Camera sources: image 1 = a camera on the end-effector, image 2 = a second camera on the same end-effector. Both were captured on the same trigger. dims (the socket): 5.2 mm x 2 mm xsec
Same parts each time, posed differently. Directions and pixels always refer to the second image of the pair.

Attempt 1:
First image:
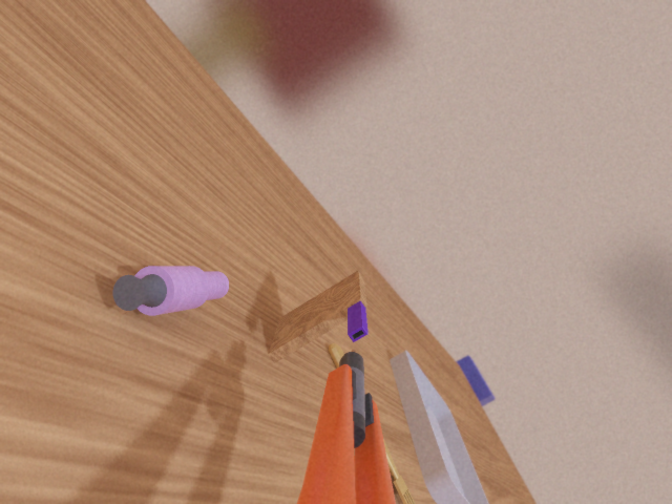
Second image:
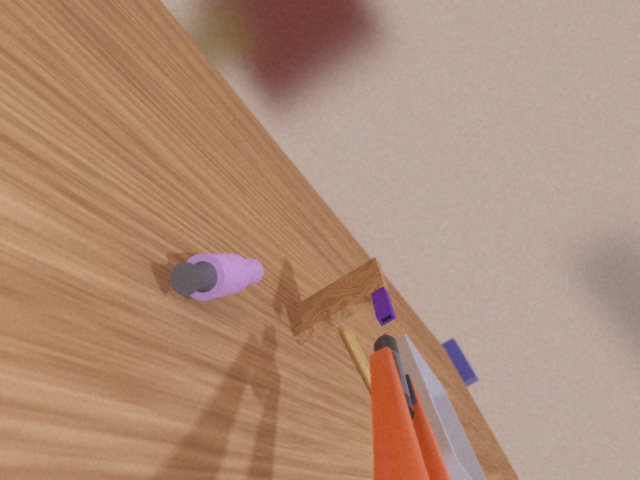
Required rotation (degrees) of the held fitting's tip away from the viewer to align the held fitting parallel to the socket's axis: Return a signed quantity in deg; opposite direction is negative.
0

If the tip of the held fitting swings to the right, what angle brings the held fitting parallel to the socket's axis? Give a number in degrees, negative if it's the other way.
0
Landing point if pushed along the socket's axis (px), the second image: x=379, y=322

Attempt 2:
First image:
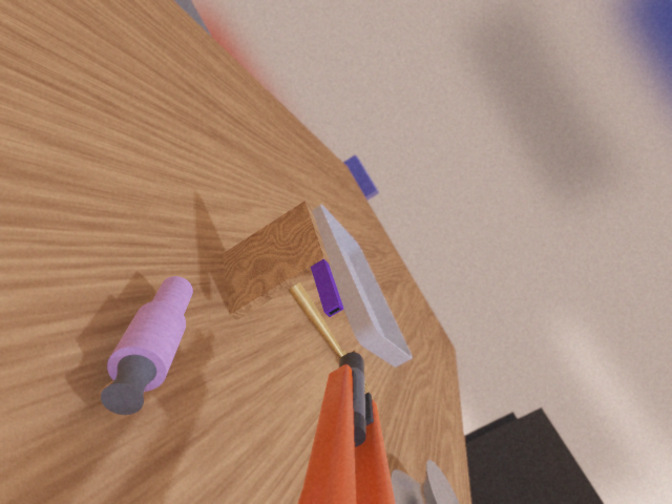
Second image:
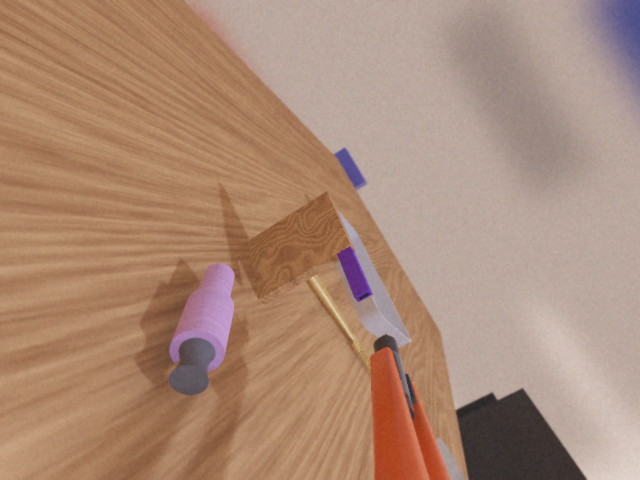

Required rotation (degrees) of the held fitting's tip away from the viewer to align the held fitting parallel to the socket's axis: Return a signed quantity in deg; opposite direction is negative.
-32

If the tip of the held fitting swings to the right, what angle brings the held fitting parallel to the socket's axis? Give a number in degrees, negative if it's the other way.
-5
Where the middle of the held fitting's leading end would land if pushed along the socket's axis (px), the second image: x=367, y=298

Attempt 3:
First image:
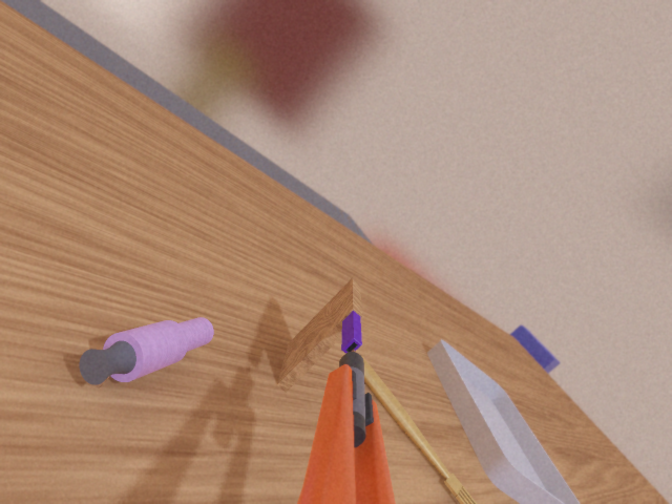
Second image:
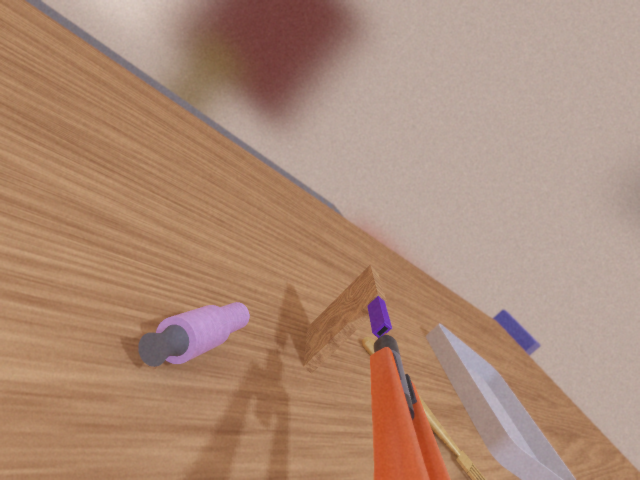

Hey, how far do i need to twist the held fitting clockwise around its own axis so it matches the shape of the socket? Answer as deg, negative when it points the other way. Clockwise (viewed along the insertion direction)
0

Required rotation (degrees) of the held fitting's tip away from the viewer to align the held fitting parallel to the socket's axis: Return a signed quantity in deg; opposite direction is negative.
0

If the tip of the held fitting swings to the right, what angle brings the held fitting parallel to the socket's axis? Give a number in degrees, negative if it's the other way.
0
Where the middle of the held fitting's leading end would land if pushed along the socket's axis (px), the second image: x=382, y=331
